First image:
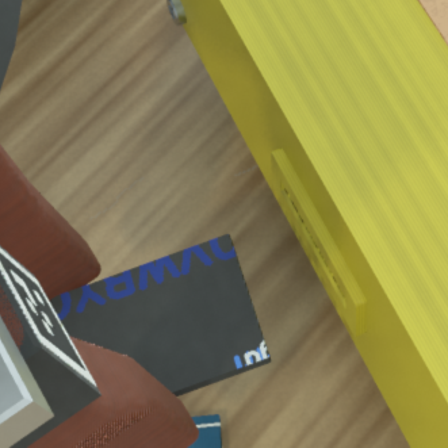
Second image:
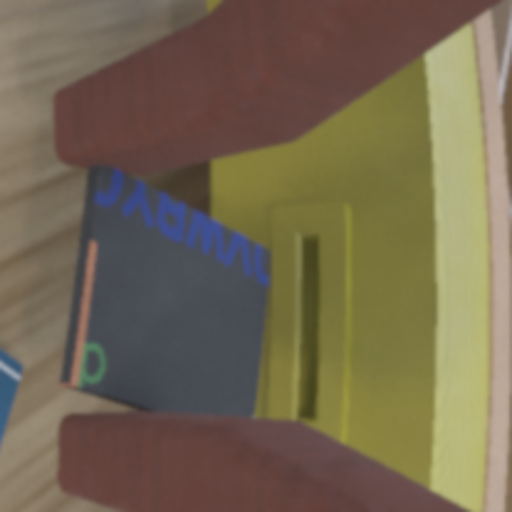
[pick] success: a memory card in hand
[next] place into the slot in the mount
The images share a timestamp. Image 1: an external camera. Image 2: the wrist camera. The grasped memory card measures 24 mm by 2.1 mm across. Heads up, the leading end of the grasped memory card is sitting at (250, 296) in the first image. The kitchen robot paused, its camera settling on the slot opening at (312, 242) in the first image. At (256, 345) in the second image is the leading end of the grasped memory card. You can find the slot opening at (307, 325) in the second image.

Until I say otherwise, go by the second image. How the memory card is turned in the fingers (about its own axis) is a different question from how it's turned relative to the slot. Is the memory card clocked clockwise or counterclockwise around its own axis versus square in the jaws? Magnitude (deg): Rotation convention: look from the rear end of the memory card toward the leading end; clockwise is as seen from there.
Counterclockwise, 1.9°

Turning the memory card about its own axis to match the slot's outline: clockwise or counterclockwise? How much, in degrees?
0.0°

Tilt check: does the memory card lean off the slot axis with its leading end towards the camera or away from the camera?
Towards

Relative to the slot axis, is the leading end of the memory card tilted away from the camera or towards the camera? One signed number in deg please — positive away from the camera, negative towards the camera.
-10.7

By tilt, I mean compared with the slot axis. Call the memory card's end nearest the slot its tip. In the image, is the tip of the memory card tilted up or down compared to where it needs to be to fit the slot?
down

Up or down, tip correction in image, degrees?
Up 5.0°

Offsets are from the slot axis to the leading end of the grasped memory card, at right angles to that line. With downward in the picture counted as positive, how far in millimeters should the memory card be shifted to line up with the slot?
-4.3 mm

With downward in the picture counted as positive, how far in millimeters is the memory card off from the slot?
+4.3 mm

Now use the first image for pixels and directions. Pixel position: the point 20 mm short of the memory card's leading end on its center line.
(135, 338)

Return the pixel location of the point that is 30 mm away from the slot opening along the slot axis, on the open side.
(144, 311)

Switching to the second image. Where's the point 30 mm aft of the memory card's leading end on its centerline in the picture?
(94, 276)

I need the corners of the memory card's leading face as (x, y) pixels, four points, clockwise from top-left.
(258, 253), (271, 251), (252, 441), (238, 441)

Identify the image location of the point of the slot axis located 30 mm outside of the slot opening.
(201, 291)

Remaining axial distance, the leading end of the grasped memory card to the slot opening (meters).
0.0132 m

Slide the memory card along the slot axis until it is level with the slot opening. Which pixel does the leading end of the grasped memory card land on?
(298, 356)

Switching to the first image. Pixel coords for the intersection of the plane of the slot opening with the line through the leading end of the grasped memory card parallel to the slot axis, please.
(322, 265)
